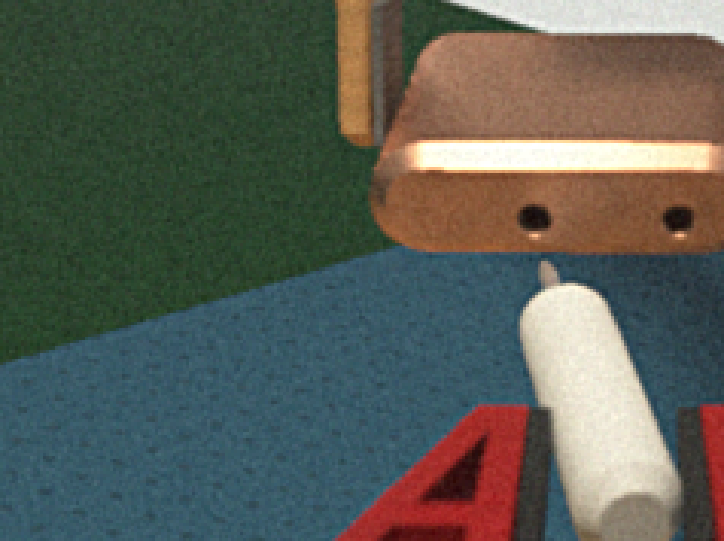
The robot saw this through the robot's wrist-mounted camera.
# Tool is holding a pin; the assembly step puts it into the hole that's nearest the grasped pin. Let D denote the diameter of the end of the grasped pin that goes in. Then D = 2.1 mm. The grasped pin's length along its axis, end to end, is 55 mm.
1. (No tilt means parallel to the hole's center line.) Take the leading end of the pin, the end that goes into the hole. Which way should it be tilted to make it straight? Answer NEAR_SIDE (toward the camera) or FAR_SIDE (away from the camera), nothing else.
NEAR_SIDE

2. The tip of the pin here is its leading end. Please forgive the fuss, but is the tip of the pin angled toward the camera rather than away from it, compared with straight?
No

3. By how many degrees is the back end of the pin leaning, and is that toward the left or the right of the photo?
11°, toward the right.

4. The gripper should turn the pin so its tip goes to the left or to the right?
So the tip goes to the right.

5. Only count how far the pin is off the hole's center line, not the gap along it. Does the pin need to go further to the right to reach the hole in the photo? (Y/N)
N

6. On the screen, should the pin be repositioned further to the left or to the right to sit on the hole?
It should be repositioned further to the left.

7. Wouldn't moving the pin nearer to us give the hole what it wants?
Yes

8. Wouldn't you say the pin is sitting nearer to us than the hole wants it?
No

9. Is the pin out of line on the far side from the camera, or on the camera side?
On the far side from the camera, 4 mm.
